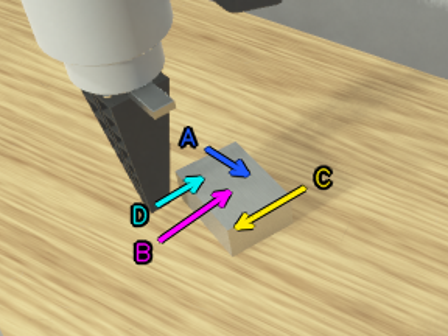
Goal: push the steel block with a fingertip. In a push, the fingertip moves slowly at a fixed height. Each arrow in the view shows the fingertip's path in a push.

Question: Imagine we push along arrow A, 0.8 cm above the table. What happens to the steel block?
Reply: It slides, and turns clockwise by about 15° (seen from above).
